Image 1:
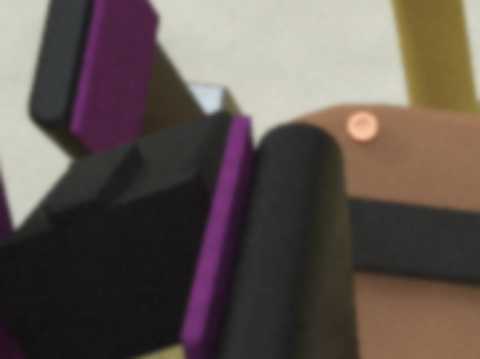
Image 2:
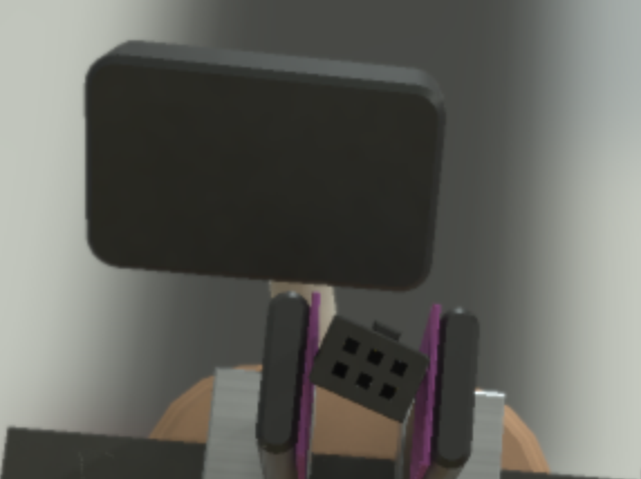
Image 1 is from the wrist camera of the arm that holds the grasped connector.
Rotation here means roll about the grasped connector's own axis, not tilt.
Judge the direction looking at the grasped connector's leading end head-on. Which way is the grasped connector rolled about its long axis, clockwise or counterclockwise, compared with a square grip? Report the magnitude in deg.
19.2° clockwise
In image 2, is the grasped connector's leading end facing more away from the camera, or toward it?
Toward
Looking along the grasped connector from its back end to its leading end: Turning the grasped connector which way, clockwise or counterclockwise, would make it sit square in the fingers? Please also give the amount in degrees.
19.2° clockwise
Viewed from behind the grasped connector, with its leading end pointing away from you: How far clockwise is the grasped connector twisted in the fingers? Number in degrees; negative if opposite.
-19.2
